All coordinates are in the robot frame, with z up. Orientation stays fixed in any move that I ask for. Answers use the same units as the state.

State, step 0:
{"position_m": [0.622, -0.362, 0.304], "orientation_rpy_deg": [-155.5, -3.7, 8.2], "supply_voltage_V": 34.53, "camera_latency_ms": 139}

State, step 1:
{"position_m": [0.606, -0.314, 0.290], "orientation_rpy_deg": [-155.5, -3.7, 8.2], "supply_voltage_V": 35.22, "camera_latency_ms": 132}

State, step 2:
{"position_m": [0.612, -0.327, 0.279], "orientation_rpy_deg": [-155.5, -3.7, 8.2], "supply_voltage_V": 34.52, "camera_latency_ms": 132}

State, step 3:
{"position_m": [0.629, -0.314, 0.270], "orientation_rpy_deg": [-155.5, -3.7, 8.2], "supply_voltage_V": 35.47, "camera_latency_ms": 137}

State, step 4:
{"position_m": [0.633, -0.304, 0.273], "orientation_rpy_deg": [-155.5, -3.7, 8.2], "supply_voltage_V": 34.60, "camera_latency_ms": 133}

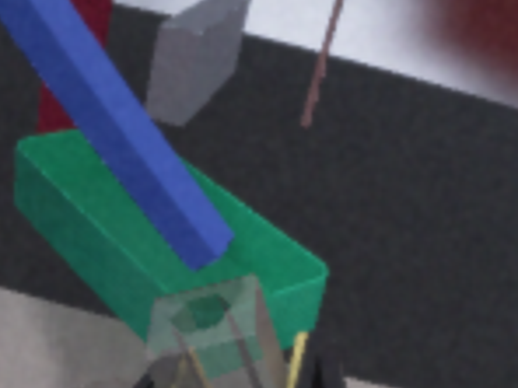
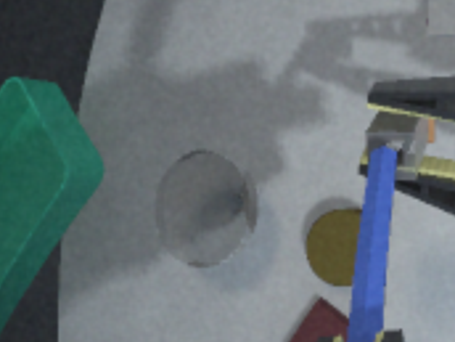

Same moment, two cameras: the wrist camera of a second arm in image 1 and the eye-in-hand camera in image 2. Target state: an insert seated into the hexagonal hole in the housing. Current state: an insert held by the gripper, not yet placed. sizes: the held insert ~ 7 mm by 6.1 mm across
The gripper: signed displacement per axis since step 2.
[0.021, 0.023, -0.006]
